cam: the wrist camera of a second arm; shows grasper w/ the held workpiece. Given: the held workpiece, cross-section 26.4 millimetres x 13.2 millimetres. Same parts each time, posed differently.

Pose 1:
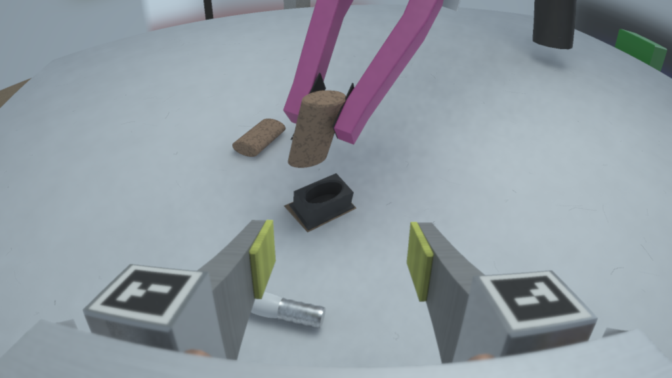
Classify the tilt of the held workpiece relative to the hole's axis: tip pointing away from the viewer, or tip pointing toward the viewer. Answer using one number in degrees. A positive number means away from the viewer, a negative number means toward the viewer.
0.4
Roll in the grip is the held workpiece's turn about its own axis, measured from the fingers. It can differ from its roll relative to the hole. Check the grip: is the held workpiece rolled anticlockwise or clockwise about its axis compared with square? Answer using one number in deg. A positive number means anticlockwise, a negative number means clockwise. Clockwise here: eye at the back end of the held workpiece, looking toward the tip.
-31.8
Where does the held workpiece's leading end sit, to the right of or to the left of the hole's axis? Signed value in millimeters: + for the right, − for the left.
-12.1
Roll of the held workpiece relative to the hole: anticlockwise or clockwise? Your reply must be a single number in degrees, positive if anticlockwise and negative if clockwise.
-0.6
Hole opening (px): (324, 191)
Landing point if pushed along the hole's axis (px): (305, 183)
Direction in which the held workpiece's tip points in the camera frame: [-0.25, 0.64, 0.73]

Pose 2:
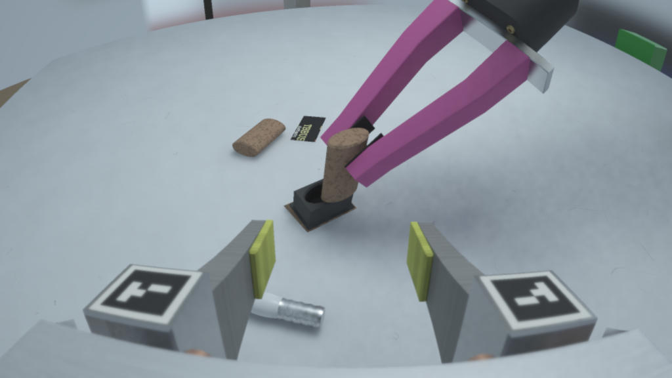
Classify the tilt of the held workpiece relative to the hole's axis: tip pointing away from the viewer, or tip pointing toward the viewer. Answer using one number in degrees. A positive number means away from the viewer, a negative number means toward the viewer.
0.1
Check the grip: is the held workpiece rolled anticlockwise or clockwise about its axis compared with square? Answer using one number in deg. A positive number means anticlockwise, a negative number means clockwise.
1.1
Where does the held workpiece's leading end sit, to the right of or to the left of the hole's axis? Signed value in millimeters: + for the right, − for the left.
9.6
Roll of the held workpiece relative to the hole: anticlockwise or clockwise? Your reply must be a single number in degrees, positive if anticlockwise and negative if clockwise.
0.8
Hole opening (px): (324, 191)
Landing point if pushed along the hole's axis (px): (339, 192)
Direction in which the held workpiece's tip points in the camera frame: [-0.11, 0.66, 0.74]

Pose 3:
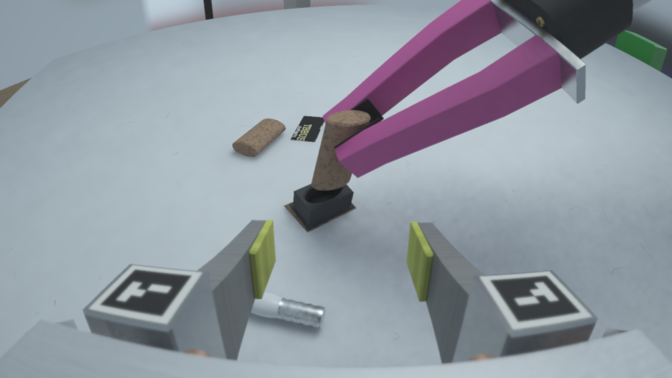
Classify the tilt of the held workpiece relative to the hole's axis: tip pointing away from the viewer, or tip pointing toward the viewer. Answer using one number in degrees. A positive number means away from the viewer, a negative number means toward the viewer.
-5.8
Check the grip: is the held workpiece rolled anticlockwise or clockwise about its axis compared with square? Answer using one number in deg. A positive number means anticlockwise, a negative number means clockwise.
17.8
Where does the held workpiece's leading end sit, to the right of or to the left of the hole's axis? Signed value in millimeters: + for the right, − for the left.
3.2
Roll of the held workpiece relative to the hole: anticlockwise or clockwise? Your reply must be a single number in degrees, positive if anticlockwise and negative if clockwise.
-2.1
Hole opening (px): (324, 191)
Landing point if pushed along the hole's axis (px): (328, 198)
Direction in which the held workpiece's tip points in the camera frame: [-0.22, 0.72, 0.66]

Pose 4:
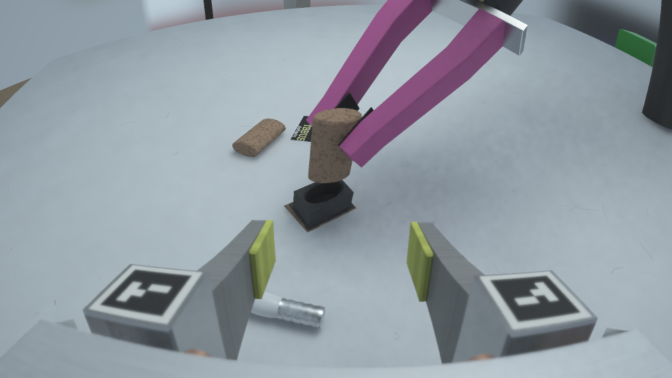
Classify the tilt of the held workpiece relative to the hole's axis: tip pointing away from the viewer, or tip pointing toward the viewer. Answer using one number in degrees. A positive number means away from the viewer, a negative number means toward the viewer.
0.0
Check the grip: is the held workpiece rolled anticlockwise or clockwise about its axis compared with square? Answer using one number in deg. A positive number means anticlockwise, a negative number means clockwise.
-24.3
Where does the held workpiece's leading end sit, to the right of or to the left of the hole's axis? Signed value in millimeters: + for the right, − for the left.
1.7
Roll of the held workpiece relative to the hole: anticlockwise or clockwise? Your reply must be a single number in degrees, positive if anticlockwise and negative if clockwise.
-16.8
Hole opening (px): (324, 191)
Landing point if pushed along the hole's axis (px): (327, 188)
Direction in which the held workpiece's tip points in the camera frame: [-0.12, 0.66, 0.74]

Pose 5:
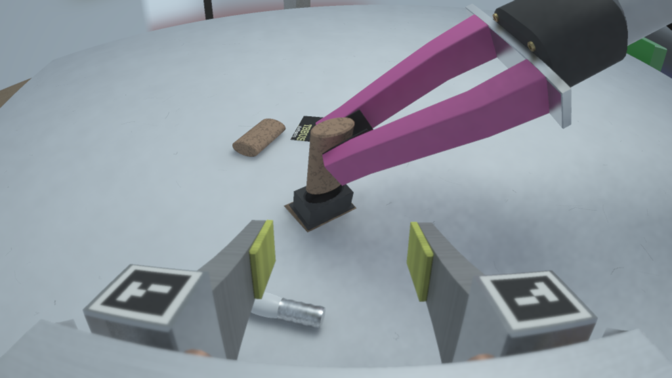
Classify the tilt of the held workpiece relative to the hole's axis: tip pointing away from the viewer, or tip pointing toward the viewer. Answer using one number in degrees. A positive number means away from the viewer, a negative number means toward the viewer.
0.3
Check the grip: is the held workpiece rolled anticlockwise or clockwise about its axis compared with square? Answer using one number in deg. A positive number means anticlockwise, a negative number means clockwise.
25.6
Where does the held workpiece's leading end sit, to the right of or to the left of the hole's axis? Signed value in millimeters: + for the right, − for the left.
0.1
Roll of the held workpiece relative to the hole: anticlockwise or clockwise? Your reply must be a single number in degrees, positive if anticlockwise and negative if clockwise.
0.0
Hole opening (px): (324, 191)
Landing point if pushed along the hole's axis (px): (324, 191)
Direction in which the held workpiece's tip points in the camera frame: [-0.11, 0.66, 0.74]

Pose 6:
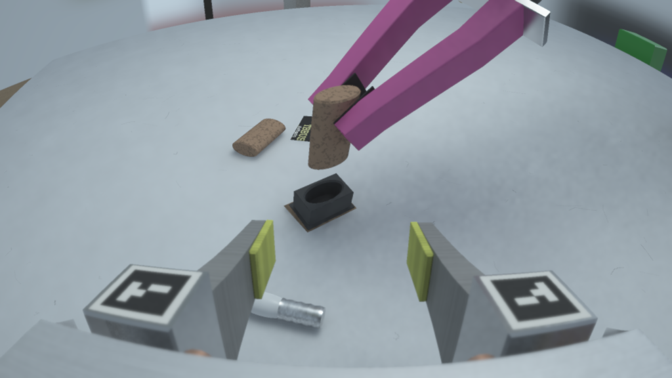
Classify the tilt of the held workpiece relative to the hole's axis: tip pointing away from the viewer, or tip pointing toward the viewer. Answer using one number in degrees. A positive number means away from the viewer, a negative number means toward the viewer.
0.0
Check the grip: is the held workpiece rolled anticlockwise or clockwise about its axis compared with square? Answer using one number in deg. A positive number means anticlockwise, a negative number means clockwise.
0.0
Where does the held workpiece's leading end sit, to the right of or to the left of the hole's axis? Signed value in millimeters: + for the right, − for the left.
0.0
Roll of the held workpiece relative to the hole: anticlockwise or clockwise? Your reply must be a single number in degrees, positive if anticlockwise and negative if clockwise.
0.0
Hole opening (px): (324, 191)
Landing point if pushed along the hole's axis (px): (324, 191)
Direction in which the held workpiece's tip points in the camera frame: [-0.12, 0.66, 0.74]

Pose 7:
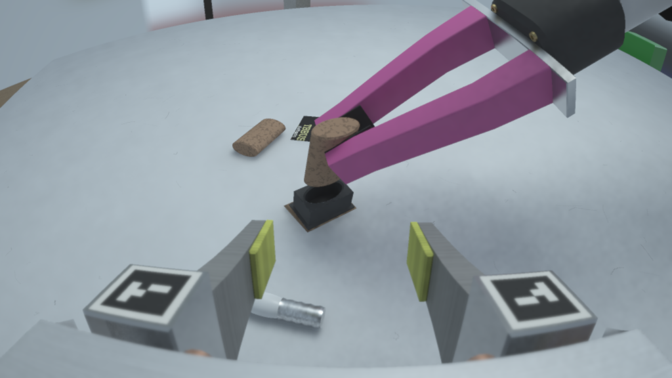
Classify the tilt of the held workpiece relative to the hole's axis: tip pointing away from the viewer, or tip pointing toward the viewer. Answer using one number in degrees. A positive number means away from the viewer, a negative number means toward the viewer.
10.2
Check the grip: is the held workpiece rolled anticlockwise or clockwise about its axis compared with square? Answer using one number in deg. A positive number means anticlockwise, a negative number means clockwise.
14.2
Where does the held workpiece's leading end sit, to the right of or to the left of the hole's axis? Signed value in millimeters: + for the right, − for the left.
-1.2
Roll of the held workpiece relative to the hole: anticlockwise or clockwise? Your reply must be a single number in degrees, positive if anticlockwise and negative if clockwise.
-7.7
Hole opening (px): (324, 191)
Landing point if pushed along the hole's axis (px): (322, 189)
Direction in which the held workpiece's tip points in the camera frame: [-0.16, 0.51, 0.84]

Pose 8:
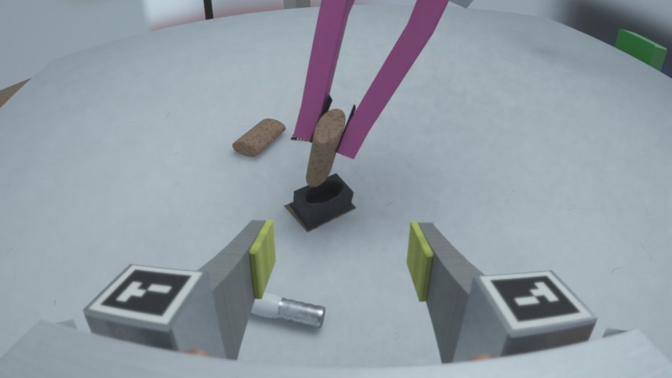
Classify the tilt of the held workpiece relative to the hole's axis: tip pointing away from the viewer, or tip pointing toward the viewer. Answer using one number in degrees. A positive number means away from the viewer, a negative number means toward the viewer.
14.1
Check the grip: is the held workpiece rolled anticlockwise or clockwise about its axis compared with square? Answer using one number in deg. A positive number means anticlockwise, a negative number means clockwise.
-3.8
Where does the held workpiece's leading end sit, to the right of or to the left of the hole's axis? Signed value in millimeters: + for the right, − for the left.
-4.6
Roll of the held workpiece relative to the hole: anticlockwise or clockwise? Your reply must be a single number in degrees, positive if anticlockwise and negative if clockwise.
33.3
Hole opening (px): (324, 191)
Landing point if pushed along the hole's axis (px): (317, 183)
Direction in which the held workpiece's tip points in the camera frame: [-0.17, 0.45, 0.88]
